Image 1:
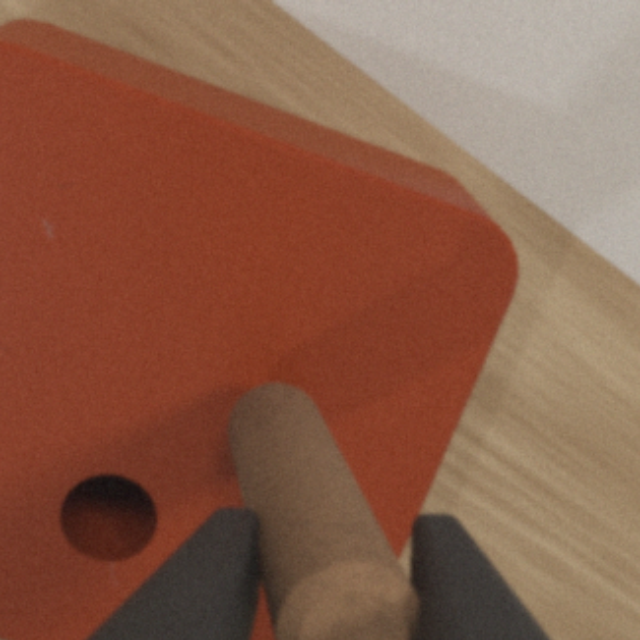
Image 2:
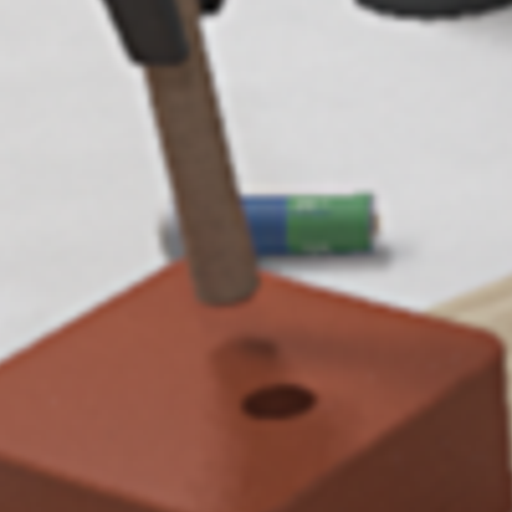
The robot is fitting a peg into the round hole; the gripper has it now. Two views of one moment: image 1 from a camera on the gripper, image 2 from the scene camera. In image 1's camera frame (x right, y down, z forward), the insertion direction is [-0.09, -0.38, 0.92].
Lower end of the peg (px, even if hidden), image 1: (273, 425)
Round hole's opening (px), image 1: (108, 518)
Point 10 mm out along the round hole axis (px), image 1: (103, 548)
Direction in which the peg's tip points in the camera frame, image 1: [-0.14, -0.26, 0.95]
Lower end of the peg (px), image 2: (230, 298)
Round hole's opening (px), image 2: (278, 402)
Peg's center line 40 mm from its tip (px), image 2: (184, 100)
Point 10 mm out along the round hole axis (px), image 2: (272, 354)
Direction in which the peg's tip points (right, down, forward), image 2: [0.15, 0.89, 0.42]
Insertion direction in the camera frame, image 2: [0.04, 0.87, 0.49]
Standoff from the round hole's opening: 8.4 mm
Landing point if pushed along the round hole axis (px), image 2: (235, 338)
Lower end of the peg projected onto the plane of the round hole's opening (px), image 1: (271, 405)
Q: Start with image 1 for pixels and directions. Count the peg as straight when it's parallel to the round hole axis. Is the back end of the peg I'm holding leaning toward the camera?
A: Yes.
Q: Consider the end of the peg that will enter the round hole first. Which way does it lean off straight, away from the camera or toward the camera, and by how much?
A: Away from the camera, 7°
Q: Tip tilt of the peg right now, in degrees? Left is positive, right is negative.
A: +2°
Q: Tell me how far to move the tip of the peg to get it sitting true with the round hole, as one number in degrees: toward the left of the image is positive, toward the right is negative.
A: -2°
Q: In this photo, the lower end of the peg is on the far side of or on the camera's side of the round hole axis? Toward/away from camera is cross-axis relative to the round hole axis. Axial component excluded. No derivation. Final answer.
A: Camera's side
